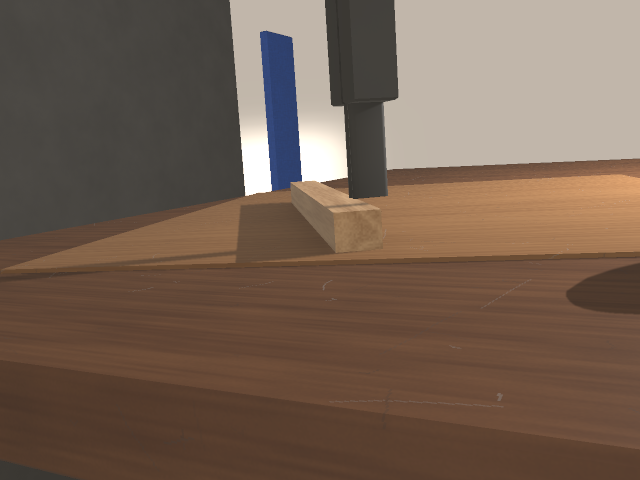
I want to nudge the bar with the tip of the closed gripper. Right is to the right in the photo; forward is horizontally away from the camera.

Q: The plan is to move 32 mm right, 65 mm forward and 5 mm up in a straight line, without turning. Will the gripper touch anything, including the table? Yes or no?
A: No
